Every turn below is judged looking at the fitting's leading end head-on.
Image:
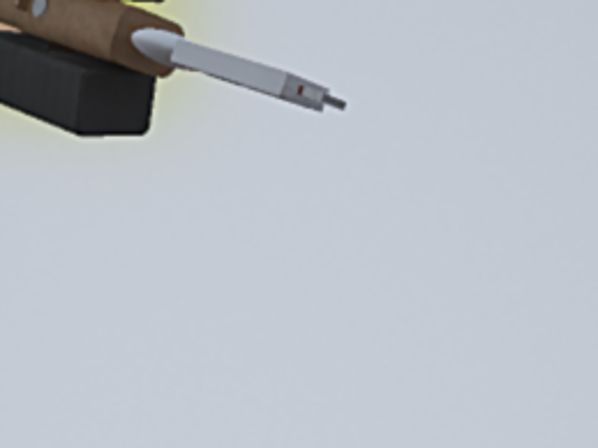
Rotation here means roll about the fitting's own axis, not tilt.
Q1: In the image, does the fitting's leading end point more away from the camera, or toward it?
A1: Toward

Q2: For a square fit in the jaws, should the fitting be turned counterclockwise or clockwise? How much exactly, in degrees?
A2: Counterclockwise, 15°

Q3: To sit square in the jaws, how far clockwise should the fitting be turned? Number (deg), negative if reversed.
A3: -15
